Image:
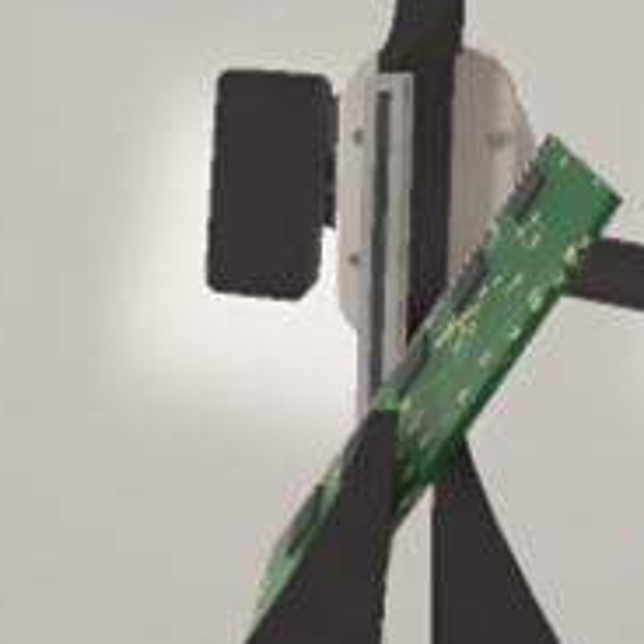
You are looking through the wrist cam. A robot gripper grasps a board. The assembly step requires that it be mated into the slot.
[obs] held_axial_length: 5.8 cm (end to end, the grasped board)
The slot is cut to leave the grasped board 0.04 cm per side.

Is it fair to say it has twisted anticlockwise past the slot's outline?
No
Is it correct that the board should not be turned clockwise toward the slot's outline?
Yes
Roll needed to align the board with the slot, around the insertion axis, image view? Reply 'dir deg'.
ccw 30
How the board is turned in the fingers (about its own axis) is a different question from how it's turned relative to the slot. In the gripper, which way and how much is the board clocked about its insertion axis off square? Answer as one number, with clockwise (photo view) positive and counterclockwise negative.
30°
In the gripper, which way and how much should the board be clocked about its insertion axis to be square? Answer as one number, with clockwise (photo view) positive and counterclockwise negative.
-30°
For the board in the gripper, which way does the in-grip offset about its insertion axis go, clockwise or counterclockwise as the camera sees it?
clockwise
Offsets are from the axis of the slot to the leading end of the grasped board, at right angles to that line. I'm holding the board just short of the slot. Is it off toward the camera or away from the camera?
It's off toward the camera.
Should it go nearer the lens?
No
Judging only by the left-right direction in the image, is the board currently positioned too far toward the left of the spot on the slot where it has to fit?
No
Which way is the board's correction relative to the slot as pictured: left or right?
Left
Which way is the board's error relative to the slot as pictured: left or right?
Right
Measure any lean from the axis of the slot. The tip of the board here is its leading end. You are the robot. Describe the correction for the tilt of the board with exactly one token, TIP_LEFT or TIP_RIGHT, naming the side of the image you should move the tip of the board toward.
TIP_RIGHT
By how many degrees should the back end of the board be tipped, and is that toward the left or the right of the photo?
3°, toward the left.
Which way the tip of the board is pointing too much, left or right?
It points too much to the left.
